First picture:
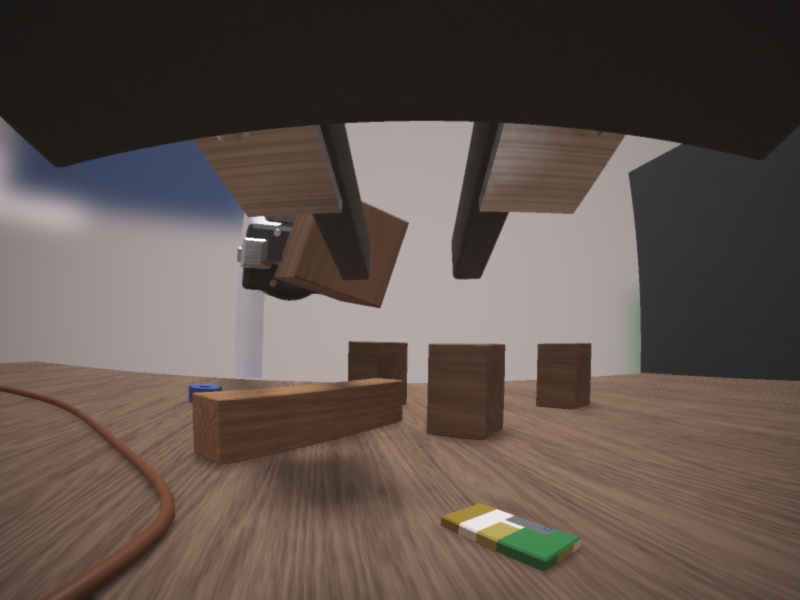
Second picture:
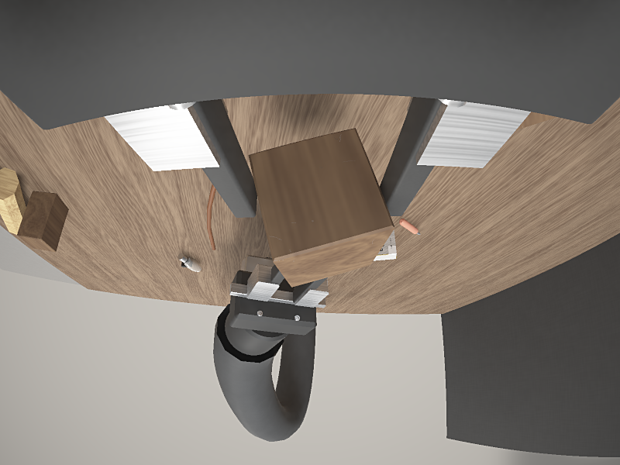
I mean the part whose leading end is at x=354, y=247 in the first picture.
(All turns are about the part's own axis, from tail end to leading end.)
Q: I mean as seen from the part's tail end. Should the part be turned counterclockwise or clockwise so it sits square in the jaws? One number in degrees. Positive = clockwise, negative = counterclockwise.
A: +15
